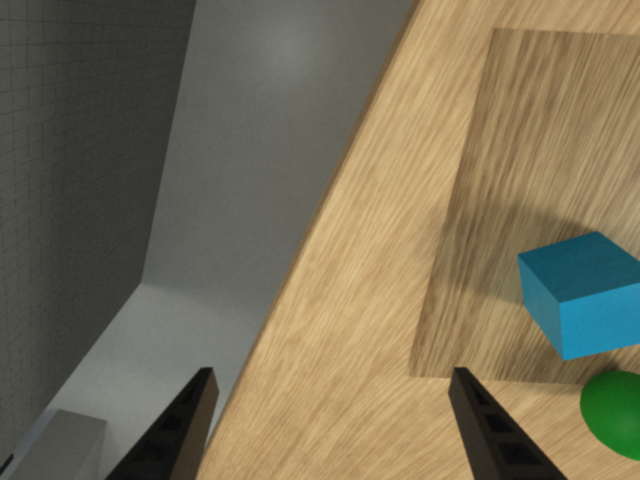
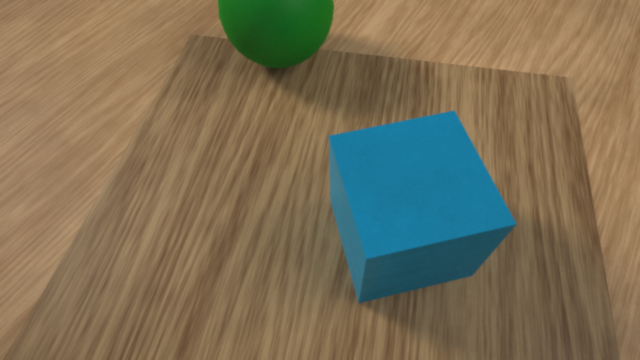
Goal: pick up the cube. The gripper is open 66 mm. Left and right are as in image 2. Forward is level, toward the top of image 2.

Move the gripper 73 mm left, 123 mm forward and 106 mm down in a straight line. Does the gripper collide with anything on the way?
No
